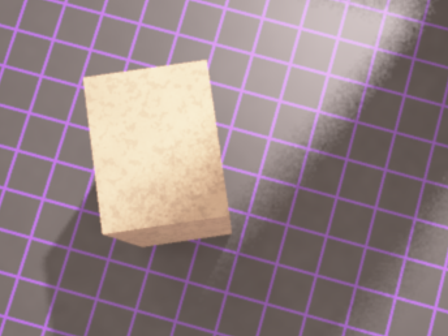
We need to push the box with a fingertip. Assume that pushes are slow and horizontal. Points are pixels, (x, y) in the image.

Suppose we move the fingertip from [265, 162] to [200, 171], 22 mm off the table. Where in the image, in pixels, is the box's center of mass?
[169, 168]

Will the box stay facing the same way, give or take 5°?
Yes.
